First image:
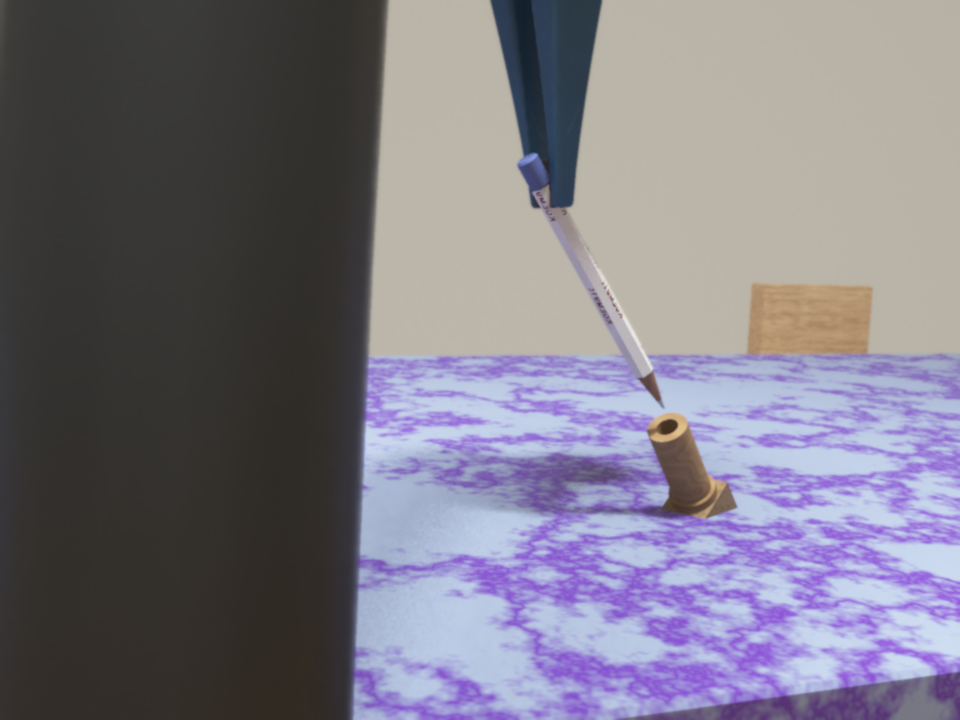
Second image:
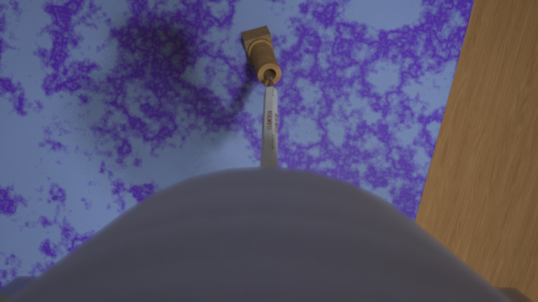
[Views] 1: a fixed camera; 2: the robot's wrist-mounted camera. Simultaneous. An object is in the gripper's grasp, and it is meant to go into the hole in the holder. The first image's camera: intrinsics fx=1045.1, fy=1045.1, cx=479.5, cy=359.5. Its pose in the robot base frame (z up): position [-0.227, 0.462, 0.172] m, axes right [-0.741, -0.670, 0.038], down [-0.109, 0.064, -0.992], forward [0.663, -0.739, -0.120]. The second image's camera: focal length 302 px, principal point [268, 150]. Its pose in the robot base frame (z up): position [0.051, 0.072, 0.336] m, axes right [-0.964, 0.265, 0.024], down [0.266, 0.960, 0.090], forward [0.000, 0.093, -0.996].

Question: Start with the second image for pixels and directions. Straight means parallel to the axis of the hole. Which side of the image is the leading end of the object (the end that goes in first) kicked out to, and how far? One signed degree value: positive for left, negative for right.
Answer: -11°

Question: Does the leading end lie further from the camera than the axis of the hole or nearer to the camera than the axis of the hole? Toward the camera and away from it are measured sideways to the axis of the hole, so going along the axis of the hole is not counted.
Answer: Nearer

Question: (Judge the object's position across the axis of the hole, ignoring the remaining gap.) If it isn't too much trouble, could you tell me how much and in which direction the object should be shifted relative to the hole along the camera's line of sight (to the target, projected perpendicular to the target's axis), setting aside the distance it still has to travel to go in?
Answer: 2.9 mm away from the camera

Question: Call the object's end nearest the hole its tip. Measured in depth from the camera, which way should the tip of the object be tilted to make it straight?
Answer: Toward the camera

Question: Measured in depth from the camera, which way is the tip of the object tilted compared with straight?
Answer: Away from the camera
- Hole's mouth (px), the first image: [667, 427]
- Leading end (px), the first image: [663, 408]
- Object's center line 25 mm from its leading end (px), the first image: [641, 367]
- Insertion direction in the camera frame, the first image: [0.38, 0.75, 0.55]
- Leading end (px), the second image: [270, 77]
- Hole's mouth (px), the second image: [269, 74]
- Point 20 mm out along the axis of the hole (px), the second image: [274, 86]
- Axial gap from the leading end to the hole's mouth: 9.5 mm
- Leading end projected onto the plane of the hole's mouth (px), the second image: [268, 71]
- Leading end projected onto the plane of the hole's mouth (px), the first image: [669, 422]

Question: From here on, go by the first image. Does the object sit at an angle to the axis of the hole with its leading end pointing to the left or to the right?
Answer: Right
